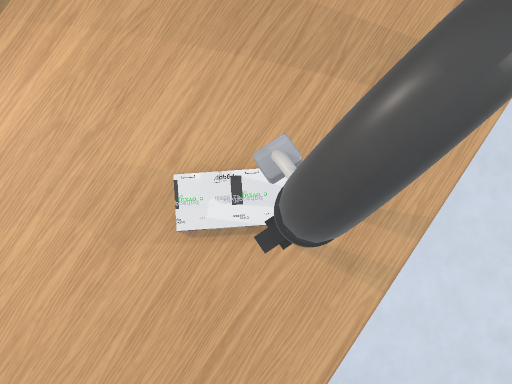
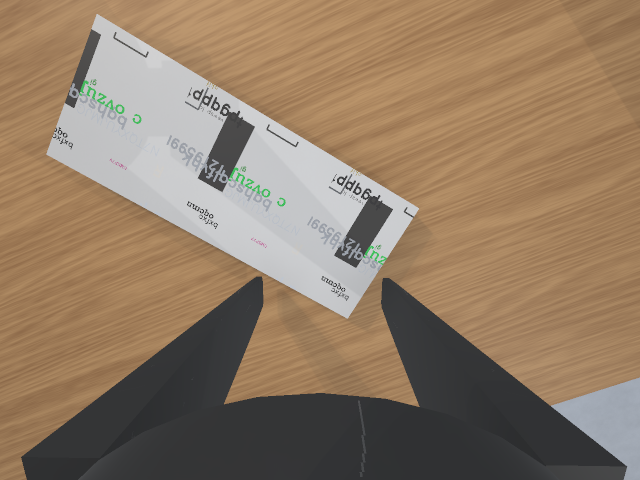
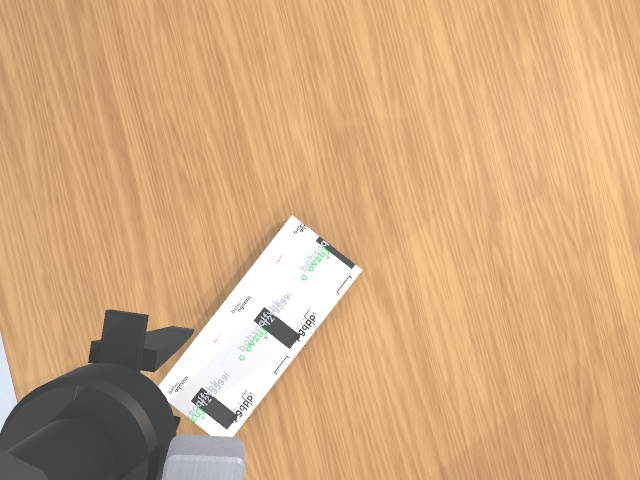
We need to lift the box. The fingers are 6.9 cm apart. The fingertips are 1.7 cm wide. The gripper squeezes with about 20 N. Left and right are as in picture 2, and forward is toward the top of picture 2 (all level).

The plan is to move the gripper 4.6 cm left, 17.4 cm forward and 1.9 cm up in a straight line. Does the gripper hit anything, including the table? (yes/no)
yes
